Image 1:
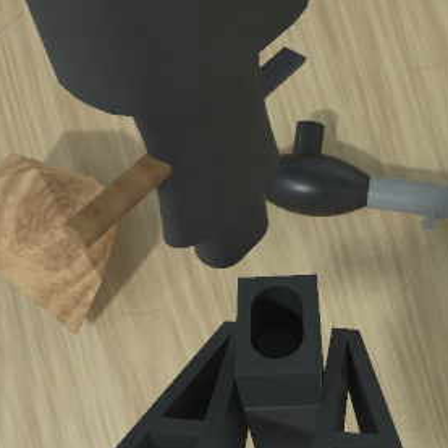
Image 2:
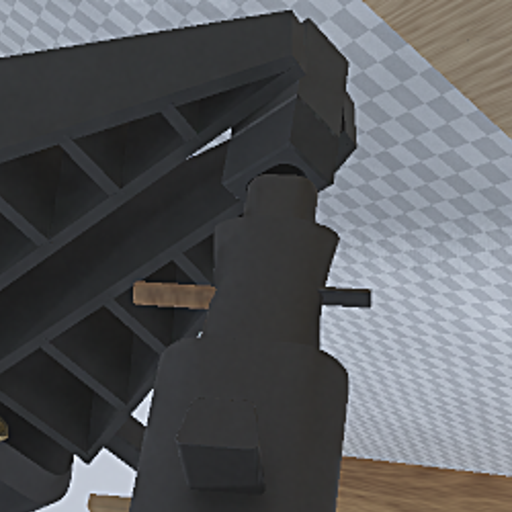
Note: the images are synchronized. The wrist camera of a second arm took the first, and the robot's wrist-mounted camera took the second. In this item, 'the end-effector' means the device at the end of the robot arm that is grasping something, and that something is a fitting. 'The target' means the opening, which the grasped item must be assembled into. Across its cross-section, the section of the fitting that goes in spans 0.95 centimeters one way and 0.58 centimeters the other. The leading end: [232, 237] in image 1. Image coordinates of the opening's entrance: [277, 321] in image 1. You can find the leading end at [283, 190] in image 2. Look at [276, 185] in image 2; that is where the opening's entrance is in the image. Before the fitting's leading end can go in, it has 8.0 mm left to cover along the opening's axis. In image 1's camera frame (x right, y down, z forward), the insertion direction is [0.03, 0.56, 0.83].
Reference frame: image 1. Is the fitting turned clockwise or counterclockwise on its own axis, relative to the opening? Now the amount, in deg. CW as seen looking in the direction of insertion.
39 degrees clockwise
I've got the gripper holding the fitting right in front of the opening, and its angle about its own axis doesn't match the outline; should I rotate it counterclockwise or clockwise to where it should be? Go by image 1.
Rotate it 39° counterclockwise.
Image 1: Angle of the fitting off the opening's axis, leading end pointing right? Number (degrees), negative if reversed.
0
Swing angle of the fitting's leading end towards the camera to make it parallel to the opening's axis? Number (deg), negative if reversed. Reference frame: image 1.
0
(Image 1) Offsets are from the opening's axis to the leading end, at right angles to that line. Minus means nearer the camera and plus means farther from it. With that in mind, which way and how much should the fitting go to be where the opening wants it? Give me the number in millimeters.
-7.0 mm
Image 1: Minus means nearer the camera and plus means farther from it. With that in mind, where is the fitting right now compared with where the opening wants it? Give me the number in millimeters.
+7.0 mm
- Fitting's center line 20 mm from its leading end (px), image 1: [204, 108]
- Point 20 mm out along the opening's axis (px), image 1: [259, 214]
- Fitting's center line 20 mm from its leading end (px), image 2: [264, 311]
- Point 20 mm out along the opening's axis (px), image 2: [258, 297]
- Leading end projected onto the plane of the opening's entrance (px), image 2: [290, 146]
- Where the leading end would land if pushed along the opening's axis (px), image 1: [241, 277]
